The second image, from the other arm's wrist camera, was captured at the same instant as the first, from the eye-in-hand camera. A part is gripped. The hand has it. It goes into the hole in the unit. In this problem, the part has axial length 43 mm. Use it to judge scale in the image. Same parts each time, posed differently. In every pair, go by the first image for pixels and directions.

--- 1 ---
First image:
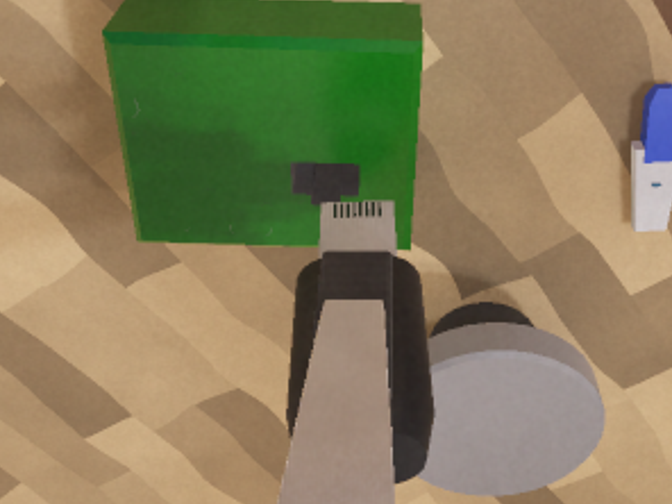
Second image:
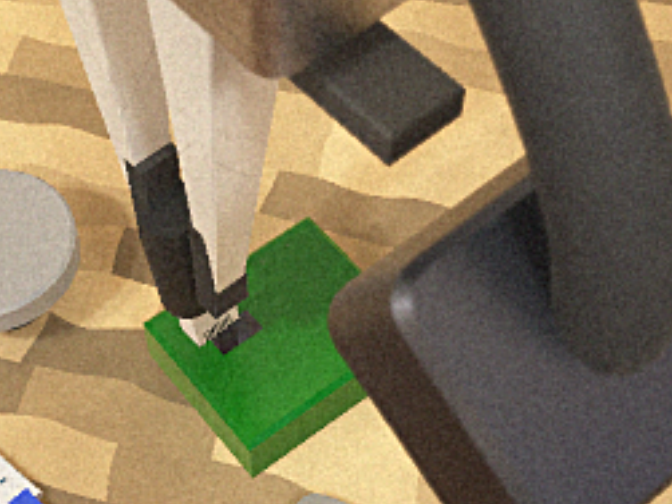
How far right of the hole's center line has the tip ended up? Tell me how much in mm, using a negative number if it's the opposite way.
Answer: 6
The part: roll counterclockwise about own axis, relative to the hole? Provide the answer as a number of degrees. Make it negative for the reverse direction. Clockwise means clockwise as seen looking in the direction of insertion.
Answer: 3
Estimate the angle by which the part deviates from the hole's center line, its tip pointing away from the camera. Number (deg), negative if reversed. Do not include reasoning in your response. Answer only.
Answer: -3

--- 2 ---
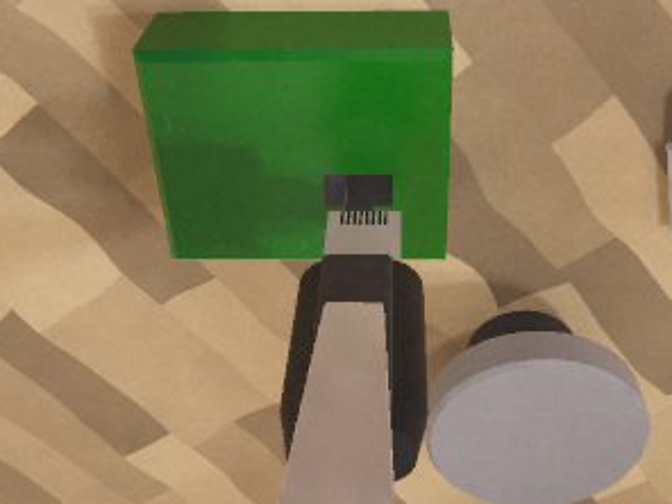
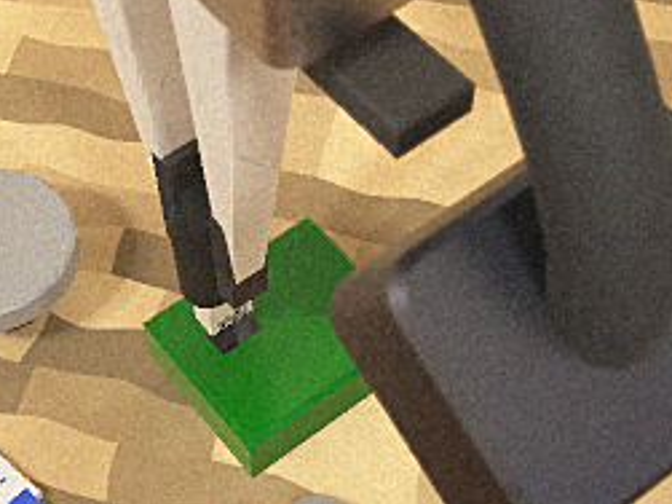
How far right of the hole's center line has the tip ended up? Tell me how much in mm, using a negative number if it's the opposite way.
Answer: 2
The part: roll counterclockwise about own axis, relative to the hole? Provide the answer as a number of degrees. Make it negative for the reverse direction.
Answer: 0
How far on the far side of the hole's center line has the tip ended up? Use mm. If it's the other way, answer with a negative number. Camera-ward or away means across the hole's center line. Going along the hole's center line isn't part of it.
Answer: 1
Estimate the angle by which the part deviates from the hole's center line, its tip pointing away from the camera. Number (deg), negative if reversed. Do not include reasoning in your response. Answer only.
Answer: 0

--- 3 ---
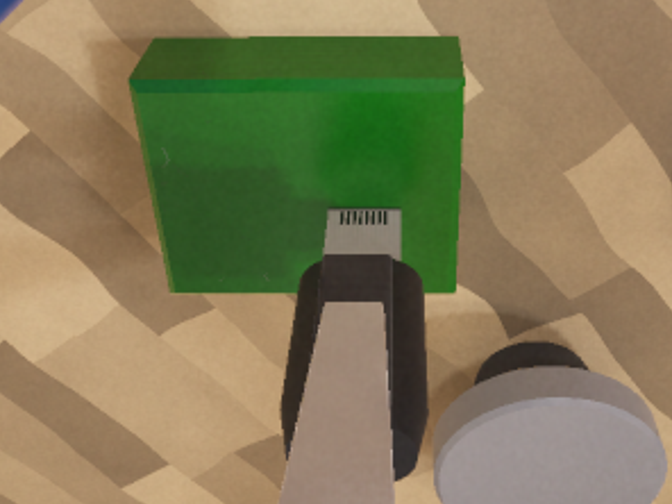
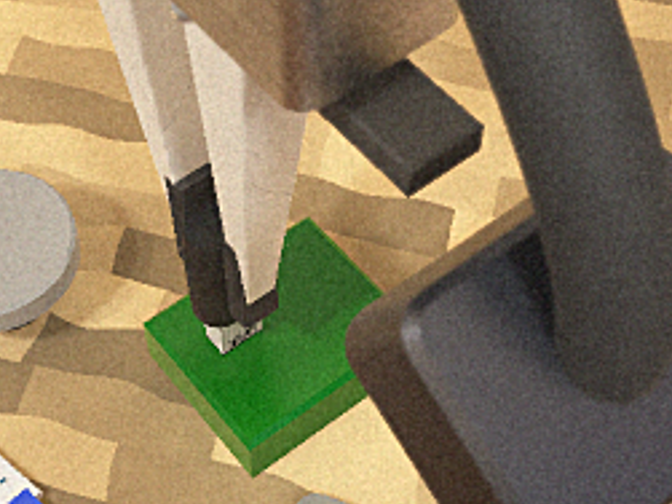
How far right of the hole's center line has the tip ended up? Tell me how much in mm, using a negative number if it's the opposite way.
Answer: 0
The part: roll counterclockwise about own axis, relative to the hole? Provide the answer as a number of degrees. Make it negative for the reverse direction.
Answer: 0
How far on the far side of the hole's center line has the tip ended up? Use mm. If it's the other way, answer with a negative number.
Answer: 0
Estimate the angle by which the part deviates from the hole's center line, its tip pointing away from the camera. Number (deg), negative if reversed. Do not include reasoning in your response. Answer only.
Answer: 0

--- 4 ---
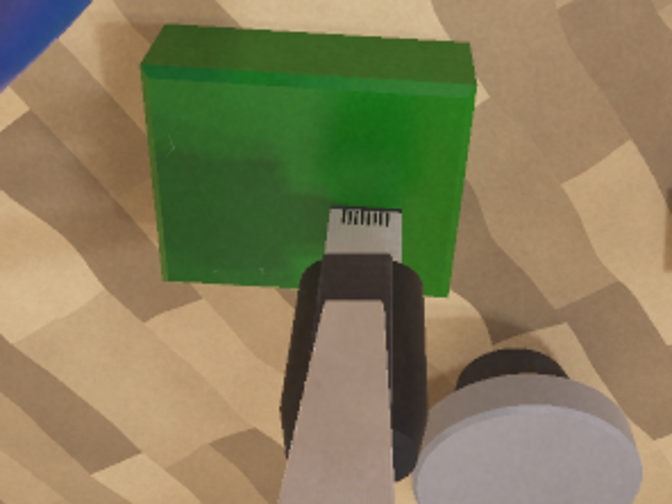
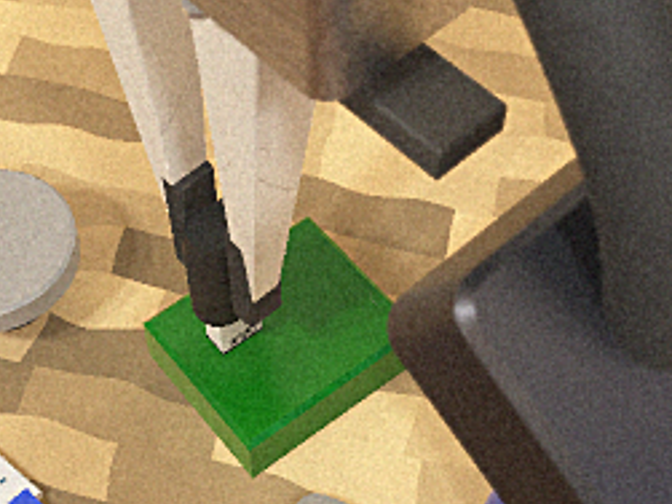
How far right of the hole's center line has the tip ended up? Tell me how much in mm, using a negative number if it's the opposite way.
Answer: 0
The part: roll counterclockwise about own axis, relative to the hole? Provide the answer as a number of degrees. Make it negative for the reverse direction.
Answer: 0
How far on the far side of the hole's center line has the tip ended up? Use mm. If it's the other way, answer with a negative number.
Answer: 0
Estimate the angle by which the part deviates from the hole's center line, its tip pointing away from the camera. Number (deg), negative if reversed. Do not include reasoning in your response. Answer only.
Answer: 0
